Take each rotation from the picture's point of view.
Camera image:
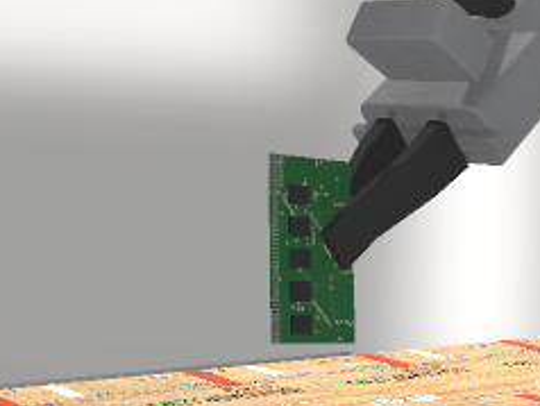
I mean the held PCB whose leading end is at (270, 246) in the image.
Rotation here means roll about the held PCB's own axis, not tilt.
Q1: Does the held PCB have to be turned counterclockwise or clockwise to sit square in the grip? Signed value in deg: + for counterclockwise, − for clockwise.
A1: -9
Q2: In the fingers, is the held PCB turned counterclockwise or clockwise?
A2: counterclockwise
